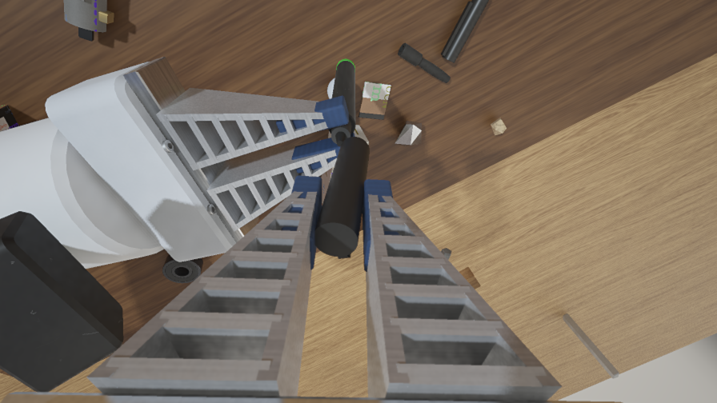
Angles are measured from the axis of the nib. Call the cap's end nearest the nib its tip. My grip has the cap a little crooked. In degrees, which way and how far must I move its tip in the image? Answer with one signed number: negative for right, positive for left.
6°
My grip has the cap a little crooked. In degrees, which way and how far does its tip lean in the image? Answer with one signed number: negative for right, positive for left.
-6°
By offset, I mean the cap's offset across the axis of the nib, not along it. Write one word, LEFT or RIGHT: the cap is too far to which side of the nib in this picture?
RIGHT
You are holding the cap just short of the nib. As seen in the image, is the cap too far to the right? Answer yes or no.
Yes
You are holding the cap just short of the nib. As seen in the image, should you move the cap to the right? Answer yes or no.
No
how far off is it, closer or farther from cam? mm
farther, 1.8 mm
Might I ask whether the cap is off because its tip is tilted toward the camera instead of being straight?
No
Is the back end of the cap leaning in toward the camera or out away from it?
toward
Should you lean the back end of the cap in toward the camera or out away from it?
away
